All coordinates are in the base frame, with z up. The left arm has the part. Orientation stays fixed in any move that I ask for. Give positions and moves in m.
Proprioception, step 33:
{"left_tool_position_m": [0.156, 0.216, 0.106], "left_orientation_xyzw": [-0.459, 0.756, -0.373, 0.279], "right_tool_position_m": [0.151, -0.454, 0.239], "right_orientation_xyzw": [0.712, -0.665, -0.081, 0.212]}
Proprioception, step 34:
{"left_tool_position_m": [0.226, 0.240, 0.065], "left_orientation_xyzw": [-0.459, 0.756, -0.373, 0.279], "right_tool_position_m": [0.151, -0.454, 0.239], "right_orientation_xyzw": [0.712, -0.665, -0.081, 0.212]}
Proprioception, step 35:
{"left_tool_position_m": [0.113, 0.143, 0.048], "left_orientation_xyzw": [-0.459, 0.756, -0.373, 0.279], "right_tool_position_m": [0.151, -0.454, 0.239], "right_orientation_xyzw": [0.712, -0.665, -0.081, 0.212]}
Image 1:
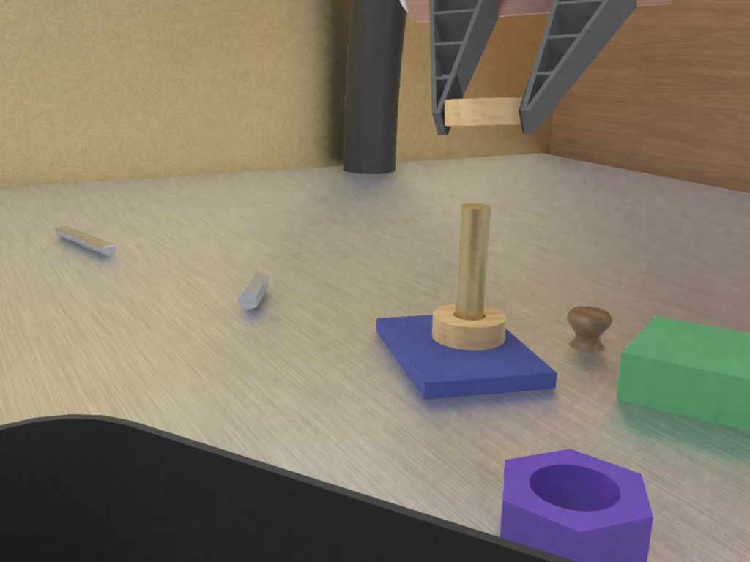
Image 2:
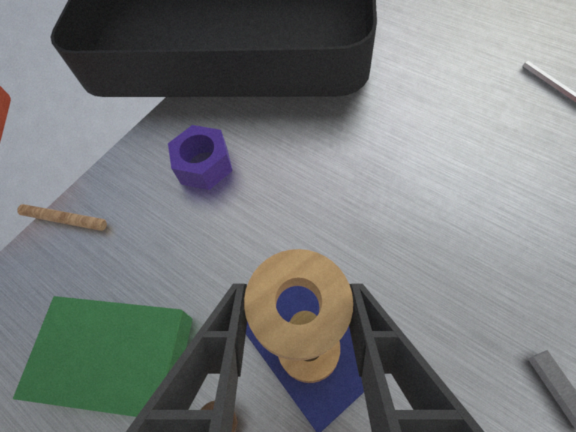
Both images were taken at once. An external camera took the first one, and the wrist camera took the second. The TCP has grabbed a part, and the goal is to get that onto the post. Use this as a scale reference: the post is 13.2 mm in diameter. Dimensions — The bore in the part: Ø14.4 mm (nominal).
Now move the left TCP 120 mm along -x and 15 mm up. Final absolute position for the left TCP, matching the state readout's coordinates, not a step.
[-0.007, 0.143, 0.063]
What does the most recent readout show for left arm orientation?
[-0.459, 0.756, -0.373, 0.279]
